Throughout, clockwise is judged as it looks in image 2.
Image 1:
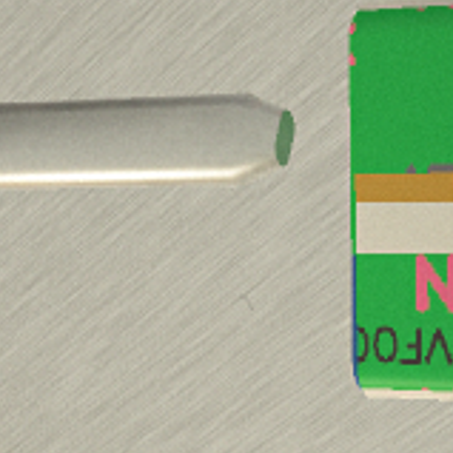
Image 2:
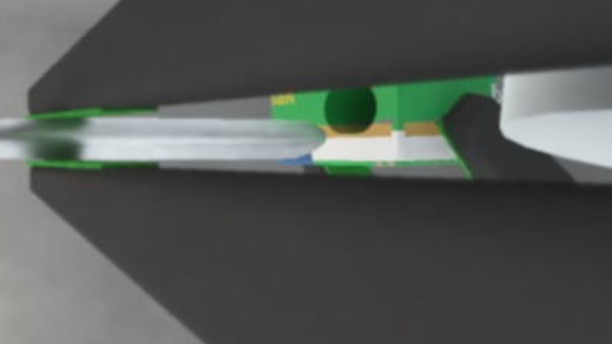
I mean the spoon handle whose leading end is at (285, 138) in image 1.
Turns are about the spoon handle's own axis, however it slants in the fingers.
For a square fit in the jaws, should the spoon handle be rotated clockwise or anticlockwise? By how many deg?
clockwise, 28°

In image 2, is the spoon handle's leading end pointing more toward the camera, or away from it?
away
